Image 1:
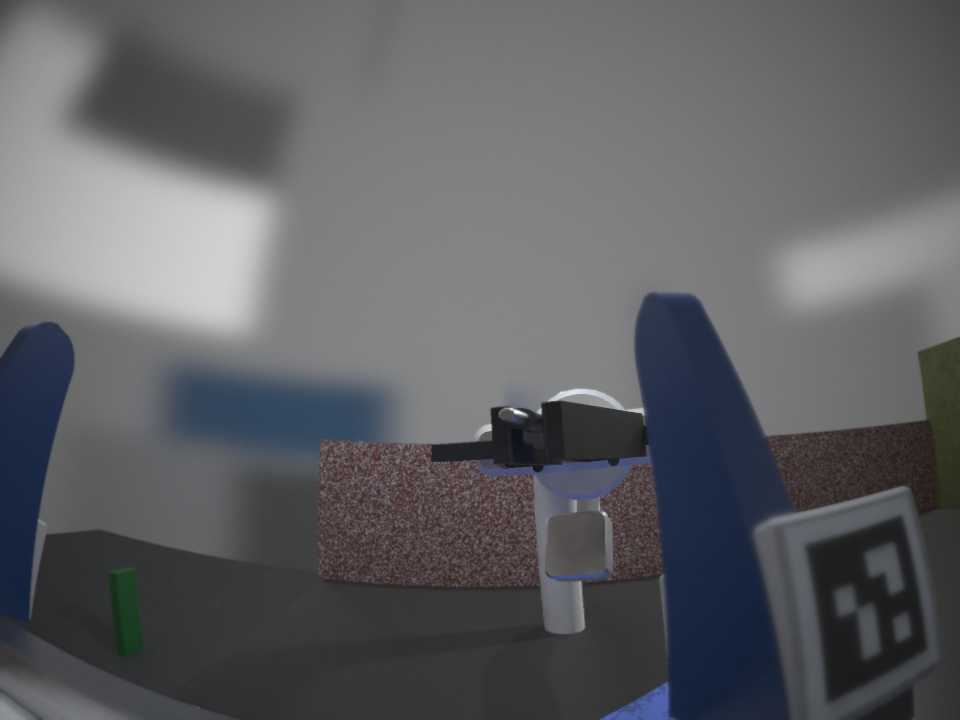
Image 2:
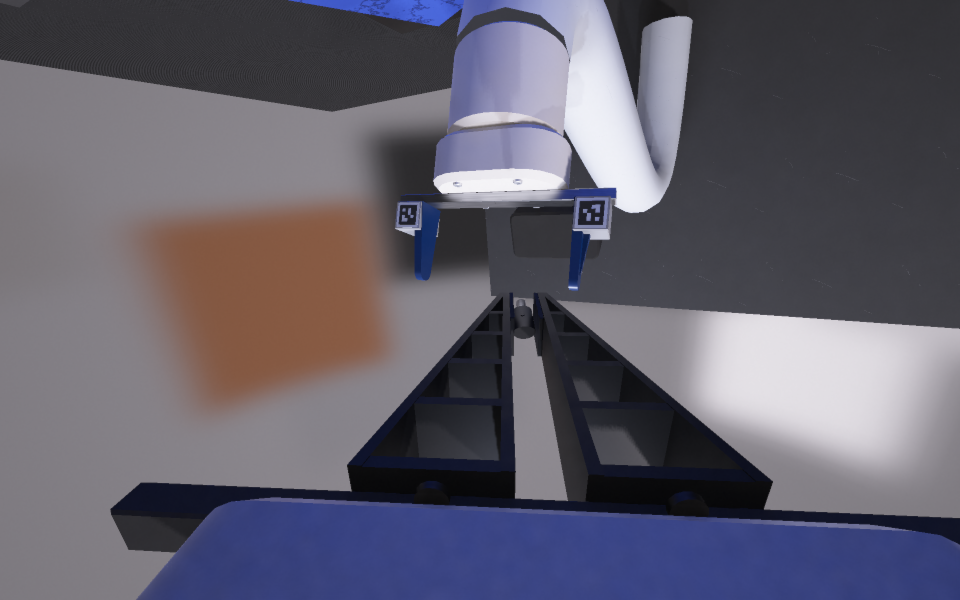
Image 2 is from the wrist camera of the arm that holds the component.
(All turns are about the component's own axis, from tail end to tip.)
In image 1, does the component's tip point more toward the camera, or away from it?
toward
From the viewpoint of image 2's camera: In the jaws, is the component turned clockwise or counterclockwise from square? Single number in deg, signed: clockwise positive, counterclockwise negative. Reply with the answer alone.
-6
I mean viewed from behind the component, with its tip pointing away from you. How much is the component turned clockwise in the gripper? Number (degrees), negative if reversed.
-6
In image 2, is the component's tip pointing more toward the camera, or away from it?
away
